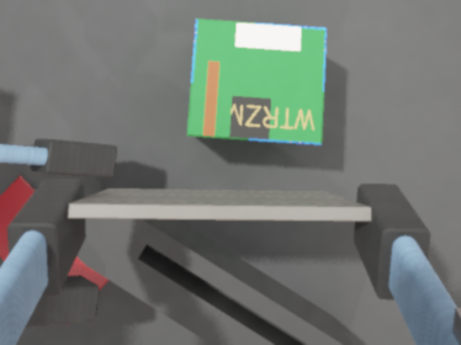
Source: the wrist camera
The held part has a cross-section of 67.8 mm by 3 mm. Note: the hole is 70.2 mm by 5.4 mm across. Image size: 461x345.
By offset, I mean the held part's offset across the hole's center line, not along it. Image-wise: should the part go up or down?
Down

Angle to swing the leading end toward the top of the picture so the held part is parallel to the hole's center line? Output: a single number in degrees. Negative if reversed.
2

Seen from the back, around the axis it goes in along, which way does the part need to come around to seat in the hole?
Clockwise
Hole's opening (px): [234, 308]
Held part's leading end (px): [217, 194]
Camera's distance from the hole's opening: 19.2 cm
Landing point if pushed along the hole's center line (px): [217, 191]
